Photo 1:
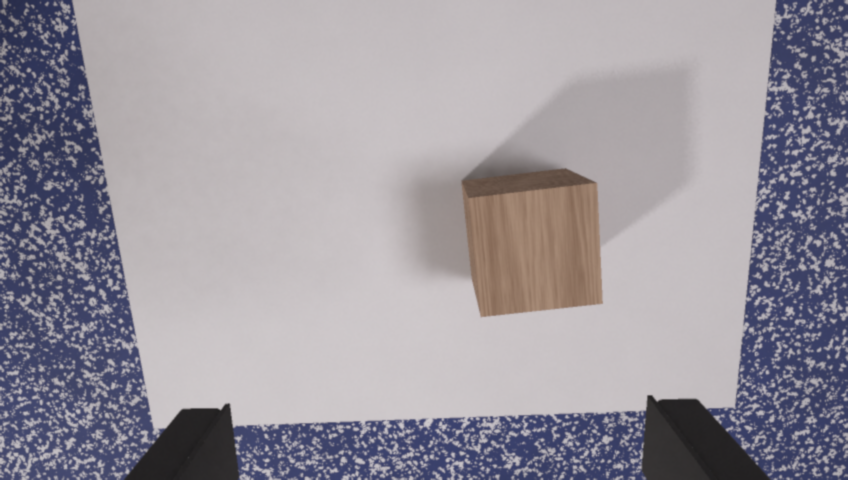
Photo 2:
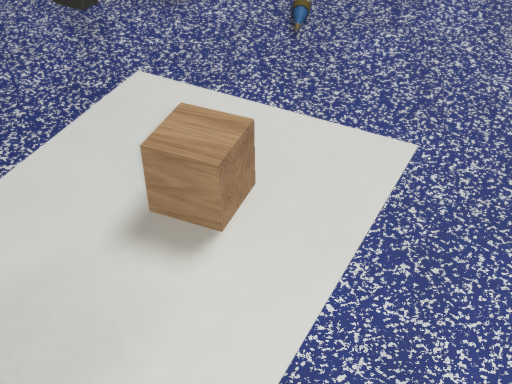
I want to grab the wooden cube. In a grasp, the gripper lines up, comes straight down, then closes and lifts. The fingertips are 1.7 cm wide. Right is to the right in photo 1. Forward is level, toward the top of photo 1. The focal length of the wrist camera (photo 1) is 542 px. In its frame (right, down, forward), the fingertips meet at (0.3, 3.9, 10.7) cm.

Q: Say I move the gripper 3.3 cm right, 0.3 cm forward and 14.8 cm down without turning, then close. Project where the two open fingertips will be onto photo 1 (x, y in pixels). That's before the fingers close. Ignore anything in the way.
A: (418, 242) and (593, 238)

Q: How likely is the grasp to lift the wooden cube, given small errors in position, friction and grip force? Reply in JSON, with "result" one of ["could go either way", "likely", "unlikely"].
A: {"result": "likely"}

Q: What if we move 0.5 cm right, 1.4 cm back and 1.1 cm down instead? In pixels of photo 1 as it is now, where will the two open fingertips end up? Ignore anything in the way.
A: (279, 466) and (641, 460)
